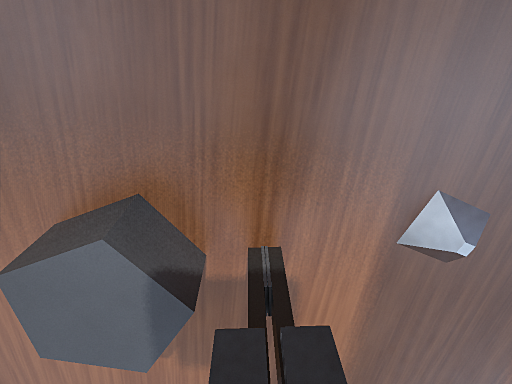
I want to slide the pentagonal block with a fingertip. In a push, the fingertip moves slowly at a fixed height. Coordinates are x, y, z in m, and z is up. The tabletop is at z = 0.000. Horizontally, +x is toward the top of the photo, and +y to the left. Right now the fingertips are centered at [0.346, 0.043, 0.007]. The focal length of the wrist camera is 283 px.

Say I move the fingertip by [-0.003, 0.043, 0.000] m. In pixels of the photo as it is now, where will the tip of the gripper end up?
[183, 264]

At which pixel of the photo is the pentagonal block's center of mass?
[116, 284]

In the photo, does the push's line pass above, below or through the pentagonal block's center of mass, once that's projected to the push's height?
Through it

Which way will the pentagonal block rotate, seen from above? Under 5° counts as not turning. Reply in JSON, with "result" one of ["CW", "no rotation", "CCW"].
{"result": "no rotation"}
